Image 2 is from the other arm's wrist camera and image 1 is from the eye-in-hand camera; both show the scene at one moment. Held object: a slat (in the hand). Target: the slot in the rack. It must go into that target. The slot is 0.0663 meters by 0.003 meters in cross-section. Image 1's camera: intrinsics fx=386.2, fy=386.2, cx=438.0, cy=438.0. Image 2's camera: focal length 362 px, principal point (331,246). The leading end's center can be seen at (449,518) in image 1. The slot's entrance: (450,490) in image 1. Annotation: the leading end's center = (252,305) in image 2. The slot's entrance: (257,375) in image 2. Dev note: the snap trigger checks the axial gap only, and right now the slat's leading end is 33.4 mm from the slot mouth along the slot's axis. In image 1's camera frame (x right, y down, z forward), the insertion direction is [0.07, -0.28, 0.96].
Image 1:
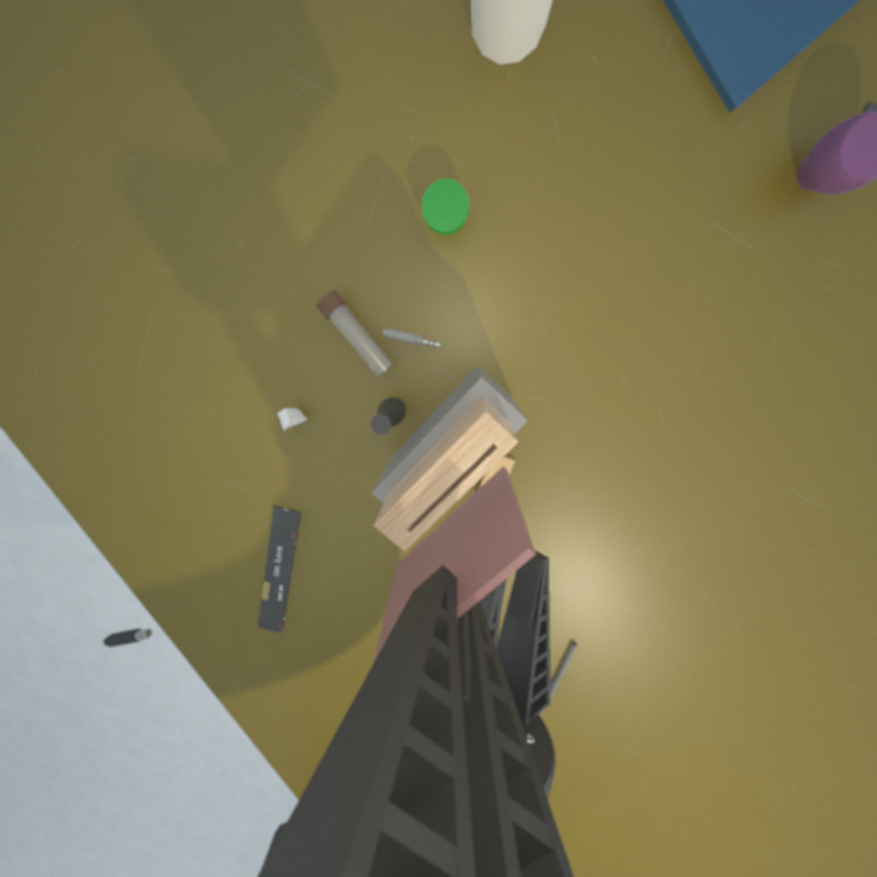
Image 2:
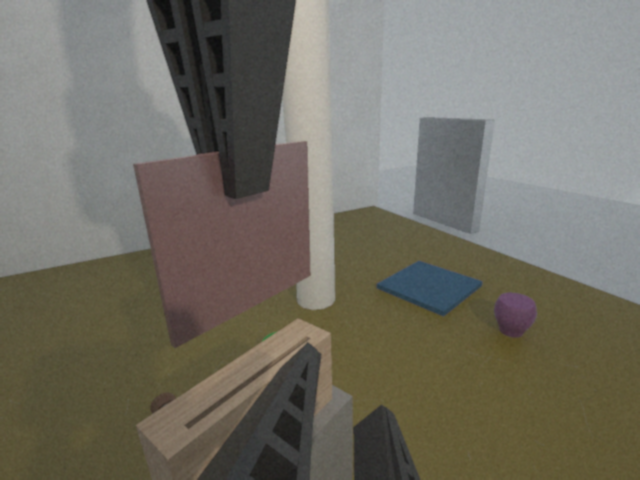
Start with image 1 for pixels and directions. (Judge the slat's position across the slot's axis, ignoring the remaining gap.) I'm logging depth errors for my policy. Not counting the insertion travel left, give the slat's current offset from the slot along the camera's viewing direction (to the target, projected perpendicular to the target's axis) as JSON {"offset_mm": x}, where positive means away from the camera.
{"offset_mm": -1.4}

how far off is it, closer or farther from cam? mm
closer, 1.4 mm

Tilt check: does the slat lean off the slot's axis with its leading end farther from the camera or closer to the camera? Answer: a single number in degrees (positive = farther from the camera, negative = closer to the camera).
-0.8

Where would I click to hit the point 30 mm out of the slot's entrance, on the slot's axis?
(447,518)

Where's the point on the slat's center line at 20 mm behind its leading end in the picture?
(448,544)

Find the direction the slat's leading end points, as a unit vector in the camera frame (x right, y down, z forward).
[0.05, -0.30, 0.95]

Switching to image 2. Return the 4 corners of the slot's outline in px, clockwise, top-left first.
(183,425), (306,335), (311,338), (188,429)

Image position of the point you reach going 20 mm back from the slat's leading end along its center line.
(247,259)

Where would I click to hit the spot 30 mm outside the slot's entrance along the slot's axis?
(249,314)

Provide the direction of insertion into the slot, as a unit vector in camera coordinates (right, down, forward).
[0.02, 0.93, 0.38]

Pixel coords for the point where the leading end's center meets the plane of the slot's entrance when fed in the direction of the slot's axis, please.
(260,372)

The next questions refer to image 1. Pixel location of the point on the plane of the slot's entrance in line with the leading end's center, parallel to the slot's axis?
(452,487)
